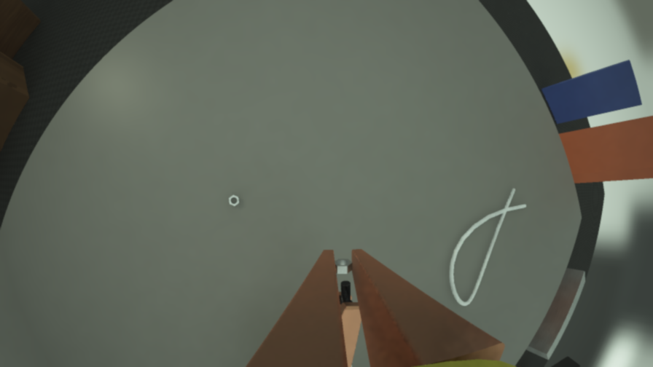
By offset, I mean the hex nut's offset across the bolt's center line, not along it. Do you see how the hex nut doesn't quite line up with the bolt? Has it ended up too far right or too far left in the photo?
It's ended up too far left.
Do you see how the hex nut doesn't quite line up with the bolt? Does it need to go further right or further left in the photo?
It needs to go further right.
